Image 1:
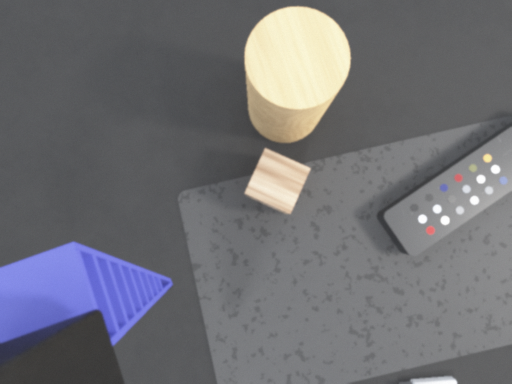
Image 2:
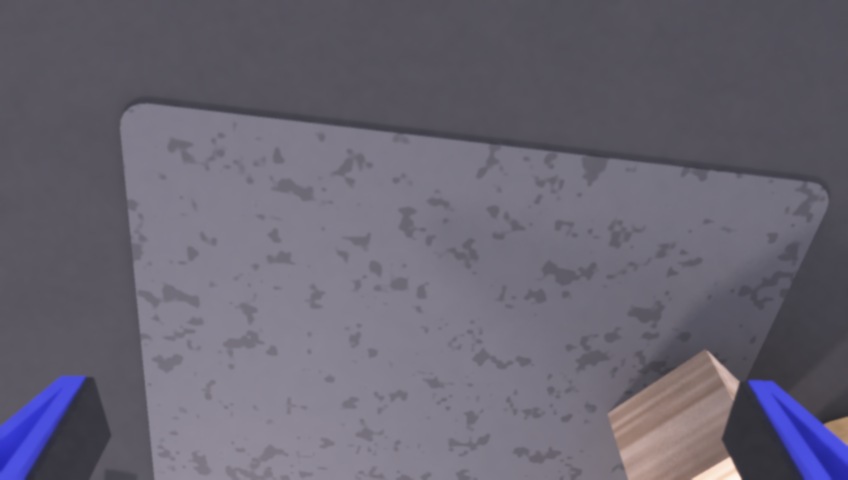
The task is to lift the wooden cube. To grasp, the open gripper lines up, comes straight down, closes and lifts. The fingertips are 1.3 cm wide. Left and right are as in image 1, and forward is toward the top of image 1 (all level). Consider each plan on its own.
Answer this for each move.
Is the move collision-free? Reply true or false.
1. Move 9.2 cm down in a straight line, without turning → true
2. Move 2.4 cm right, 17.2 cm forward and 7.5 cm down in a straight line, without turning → false
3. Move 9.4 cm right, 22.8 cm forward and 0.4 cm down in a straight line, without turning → false
